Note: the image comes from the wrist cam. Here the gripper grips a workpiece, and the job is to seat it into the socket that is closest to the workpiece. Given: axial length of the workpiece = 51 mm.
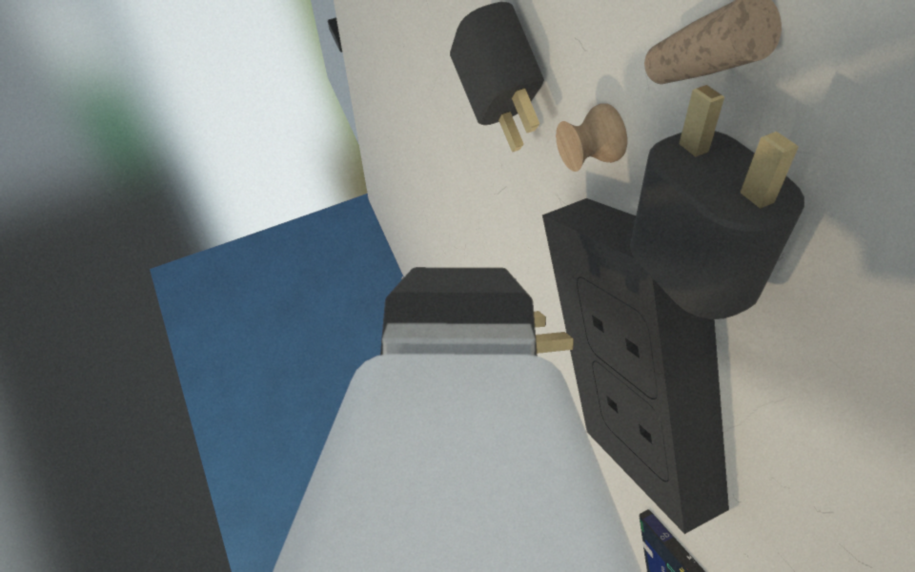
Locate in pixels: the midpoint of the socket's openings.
[614, 335]
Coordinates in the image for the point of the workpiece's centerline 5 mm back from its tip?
[542, 330]
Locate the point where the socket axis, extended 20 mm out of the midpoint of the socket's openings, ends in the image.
[566, 356]
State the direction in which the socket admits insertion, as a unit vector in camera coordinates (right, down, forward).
[0.91, -0.36, 0.21]
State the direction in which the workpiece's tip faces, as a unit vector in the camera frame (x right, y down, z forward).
[0.97, -0.07, 0.25]
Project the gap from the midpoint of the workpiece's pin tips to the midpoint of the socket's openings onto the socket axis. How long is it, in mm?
21.9 mm
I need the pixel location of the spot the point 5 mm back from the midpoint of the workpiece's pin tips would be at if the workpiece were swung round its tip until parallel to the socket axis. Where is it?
[543, 334]
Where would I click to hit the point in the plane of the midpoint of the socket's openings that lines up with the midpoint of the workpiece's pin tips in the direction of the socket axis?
[609, 305]
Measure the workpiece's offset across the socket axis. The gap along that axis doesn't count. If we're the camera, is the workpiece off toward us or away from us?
toward us
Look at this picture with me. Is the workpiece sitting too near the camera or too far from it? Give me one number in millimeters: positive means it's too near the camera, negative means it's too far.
+7.0 mm
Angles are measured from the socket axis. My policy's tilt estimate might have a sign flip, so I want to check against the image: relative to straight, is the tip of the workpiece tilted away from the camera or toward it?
The tip is tilted away from the camera.
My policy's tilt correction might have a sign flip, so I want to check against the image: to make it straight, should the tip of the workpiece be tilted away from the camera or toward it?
The tip should be tilted toward the camera.
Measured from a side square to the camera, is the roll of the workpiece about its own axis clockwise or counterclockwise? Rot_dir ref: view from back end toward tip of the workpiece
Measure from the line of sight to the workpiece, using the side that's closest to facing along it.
clockwise
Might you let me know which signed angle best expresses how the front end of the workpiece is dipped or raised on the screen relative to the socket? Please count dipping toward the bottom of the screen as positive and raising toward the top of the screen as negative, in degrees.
+16°
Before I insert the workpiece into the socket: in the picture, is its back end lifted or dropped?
Lifted
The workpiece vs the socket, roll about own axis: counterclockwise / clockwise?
counterclockwise
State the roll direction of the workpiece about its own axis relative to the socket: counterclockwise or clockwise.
counterclockwise
